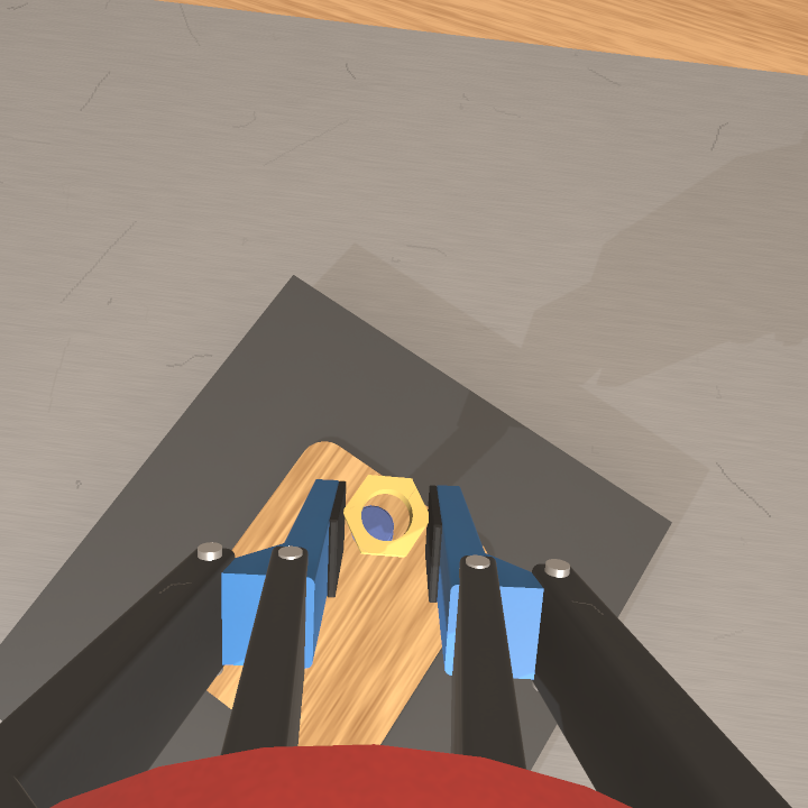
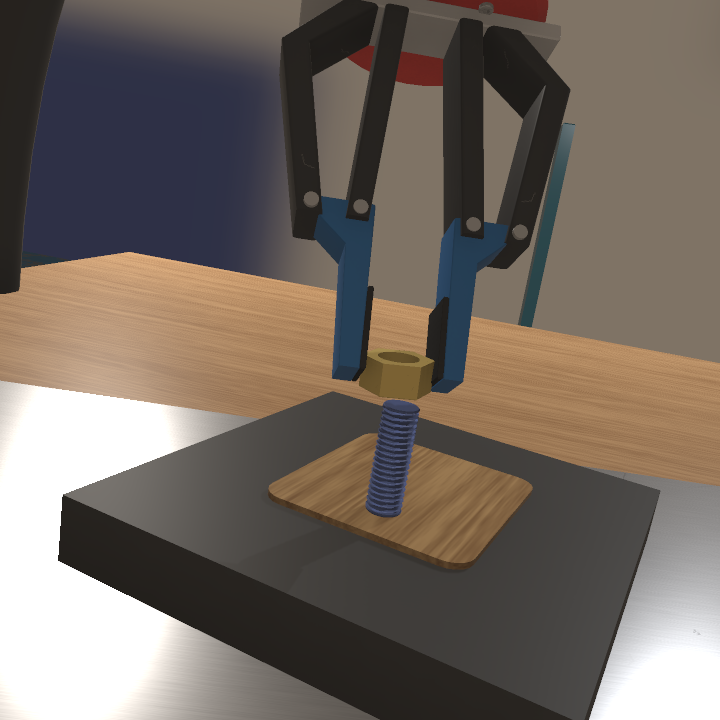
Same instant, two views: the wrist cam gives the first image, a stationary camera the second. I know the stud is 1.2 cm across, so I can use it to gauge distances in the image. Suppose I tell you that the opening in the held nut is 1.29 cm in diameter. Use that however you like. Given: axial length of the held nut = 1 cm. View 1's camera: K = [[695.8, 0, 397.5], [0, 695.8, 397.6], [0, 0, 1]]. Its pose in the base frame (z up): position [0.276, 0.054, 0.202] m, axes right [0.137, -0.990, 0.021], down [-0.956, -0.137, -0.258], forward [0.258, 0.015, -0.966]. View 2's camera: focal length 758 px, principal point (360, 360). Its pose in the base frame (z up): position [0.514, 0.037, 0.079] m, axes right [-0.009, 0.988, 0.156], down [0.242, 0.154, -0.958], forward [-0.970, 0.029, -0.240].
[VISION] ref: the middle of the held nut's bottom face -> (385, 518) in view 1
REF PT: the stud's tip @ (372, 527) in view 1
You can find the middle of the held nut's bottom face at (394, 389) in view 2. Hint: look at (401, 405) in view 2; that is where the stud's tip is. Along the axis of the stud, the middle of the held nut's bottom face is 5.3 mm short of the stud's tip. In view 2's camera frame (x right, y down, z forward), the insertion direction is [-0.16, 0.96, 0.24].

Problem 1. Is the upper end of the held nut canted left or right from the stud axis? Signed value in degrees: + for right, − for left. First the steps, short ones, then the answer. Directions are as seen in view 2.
Leading end at (394, 389)
10 mm back along its center line: (398, 358)
If it were straight, that would be at (400, 358)
The difference has a component of 1.4 px left
At about 3.32 px/mm, that's 1.4 / 3.32 = 0.4 mm
Its upper end leans asin(0.4 / 10) = 2° that way, so its leading end points right
Answer: -2
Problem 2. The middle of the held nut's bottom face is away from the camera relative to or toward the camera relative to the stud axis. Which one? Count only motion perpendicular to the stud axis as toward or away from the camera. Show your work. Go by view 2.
Leading end at (394, 389), stud at (401, 405)
Gap along the axis ≈ 5.3 mm
Pushed straight on, it lands at (391, 406)
Its miss has a component of 2.4 px toward the camera
Scale that way ≈ 0.94 px/mm
Offset = 2.4 / 0.94 = 2.6 mm
Answer: Toward
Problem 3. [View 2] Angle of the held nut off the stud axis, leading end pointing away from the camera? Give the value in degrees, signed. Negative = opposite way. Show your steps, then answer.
Leading end at (394, 389)
10 mm back along its center line: (398, 358)
If it were straight, that would be at (400, 358)
The difference has a component of 0.0 px toward the camera
At about 0.76 px/mm, that's 0.0 / 0.76 = 0.0 mm
Its upper end leans asin(0.0 / 10) = 0° that way
Answer: 0
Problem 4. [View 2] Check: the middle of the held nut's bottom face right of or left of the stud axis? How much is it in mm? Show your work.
Leading end at (394, 389), stud at (401, 405)
Gap along the axis ≈ 5.3 mm
Pushed straight on, it lands at (391, 406)
Its miss has a component of 9.6 px left
Scale that way ≈ 3.25 px/mm
Offset = 9.6 / 3.25 = 3.0 mm
Answer: Left, 3.0 mm
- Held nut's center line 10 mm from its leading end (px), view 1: (387, 514)
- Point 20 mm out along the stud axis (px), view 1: (371, 520)
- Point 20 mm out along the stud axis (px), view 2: (412, 343)
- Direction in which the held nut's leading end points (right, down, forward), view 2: [-0.11, 0.96, 0.24]
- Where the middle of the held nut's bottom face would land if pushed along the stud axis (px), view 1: (385, 520)
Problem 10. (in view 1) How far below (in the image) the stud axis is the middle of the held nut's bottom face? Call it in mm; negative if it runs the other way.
-1.9
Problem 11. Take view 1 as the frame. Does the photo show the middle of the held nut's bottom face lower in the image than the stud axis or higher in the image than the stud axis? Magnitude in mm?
Higher, 1.9 mm
